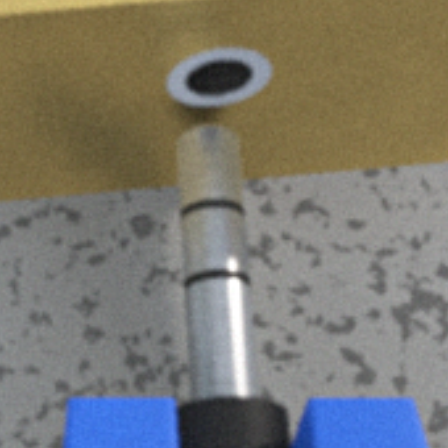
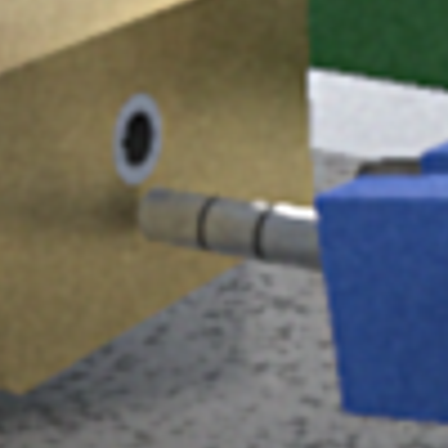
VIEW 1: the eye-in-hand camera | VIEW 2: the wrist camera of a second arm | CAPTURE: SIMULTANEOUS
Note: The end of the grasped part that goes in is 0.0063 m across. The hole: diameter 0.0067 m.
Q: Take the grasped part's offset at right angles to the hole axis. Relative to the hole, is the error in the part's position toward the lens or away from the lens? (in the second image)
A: Away from the lens
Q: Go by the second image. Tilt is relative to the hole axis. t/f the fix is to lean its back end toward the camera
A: false
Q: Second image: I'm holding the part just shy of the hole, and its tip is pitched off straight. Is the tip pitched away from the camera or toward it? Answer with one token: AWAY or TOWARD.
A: AWAY
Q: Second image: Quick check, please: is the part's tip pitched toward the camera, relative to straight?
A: No
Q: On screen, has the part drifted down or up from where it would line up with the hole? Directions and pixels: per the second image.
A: Down
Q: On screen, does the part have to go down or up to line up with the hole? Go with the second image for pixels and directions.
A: Up
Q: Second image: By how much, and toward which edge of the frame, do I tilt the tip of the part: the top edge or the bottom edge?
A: 2° toward the bottom edge
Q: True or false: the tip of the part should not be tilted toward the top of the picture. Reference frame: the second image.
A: True
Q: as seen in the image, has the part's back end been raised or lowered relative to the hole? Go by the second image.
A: it's been lowered.
